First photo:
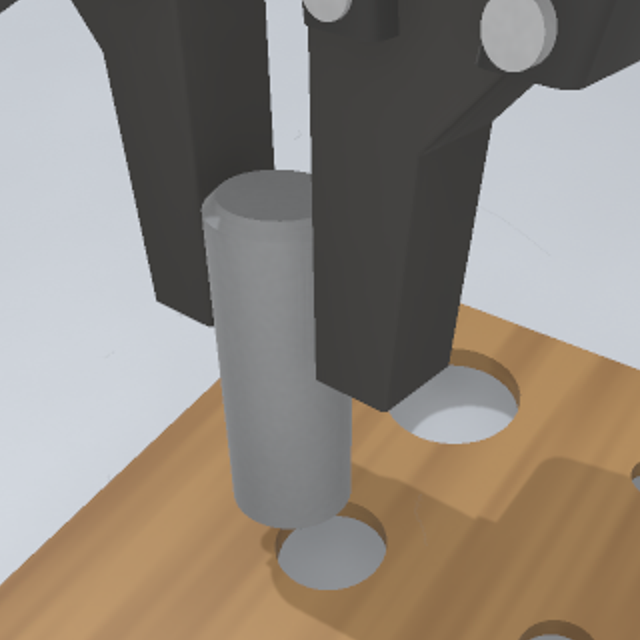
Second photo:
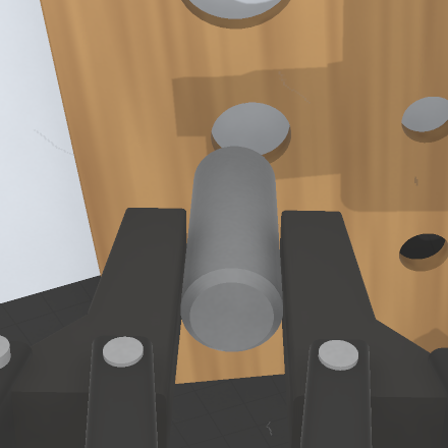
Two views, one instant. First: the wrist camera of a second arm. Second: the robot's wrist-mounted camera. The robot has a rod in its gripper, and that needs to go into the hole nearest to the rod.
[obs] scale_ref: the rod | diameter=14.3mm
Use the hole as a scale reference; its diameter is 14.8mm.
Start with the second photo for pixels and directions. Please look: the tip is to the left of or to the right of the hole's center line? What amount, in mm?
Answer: 4 mm left
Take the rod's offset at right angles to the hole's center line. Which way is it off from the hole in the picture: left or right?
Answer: Left
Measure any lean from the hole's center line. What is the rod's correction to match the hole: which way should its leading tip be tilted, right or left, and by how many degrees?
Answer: Left, 2 degrees
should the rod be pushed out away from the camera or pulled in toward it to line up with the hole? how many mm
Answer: pulled in toward the camera, 2 mm
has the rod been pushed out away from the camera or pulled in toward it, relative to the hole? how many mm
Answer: pushed out away from the camera, 2 mm
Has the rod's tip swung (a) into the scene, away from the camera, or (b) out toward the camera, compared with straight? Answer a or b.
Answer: a
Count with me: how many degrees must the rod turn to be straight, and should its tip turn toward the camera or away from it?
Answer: 9 degrees, toward the camera.
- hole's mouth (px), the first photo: (331, 543)
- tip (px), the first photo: (293, 496)
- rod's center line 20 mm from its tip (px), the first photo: (286, 359)
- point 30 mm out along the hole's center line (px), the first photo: (312, 374)
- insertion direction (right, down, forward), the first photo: [0.00, 0.62, 0.79]
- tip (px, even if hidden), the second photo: (234, 178)
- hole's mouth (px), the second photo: (251, 136)
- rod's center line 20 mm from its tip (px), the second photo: (233, 242)
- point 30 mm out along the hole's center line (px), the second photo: (261, 248)
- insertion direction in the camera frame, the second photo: [-0.06, -0.53, 0.84]
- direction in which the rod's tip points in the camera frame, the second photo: [-0.01, -0.40, 0.92]
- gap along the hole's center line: 10 mm
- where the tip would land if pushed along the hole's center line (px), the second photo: (232, 146)
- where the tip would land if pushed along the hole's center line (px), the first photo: (300, 542)
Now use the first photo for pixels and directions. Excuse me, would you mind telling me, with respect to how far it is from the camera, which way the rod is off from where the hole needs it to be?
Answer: Too far from the camera
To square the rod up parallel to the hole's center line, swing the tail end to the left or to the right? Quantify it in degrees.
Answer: 4 degrees left
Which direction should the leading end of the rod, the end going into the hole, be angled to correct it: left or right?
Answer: right
